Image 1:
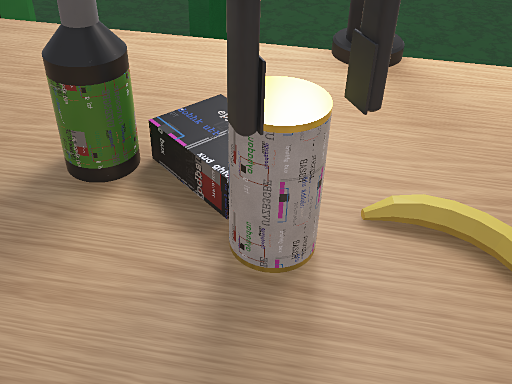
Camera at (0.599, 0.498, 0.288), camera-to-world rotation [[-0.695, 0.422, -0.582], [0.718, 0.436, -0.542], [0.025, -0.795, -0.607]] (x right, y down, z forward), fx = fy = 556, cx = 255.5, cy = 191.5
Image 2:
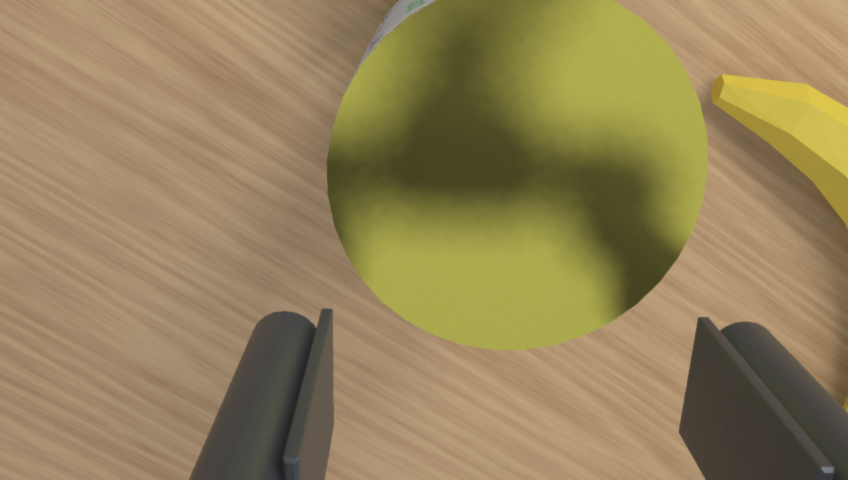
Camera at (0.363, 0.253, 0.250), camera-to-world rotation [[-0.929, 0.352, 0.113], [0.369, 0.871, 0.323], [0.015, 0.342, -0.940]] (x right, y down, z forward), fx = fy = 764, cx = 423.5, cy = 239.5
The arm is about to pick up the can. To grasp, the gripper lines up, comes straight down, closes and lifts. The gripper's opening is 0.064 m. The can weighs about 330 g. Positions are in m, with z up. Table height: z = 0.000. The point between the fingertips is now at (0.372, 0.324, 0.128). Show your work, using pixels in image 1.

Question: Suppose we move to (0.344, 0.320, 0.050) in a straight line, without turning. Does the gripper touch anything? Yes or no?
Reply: Path of the gripper's tip: (306, 115) to (318, 198)
Height above the table: 0.128 m to 0.050 m
After 0.016 m, a finger hits the can at (252, 120).
Answer: Yes
